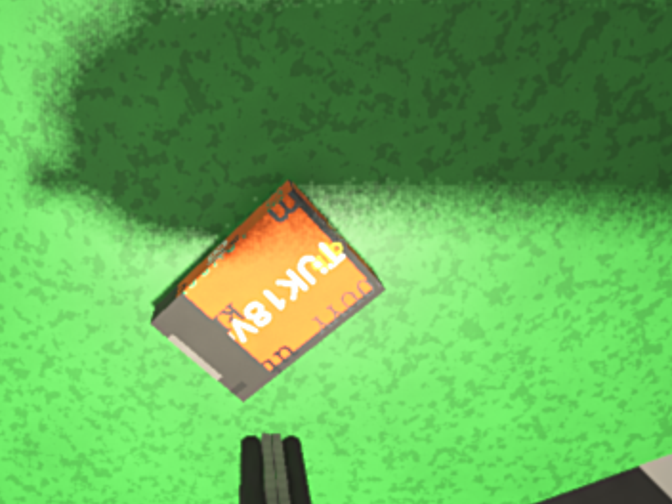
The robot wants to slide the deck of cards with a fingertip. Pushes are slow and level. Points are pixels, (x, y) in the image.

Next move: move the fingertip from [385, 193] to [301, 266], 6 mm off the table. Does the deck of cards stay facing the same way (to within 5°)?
Yes.
